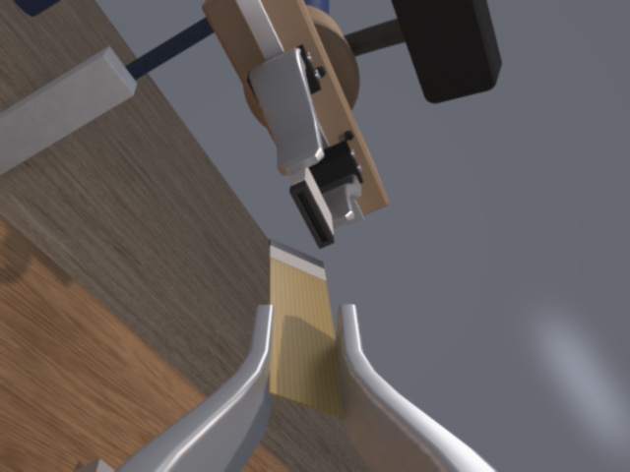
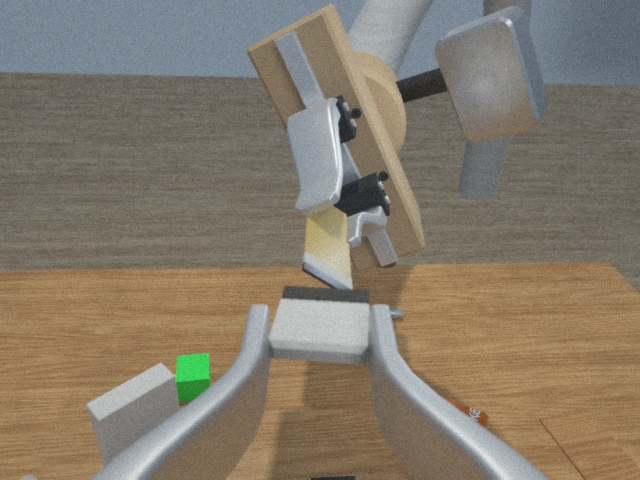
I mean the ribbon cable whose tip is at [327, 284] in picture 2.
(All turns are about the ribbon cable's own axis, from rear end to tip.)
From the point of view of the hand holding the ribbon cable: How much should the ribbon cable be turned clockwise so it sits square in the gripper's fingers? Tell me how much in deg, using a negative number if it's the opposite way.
-30
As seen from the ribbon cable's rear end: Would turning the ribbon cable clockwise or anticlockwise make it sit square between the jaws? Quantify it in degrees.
Anticlockwise, 30 degrees
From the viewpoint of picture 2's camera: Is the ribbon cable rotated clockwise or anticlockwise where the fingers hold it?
Anticlockwise
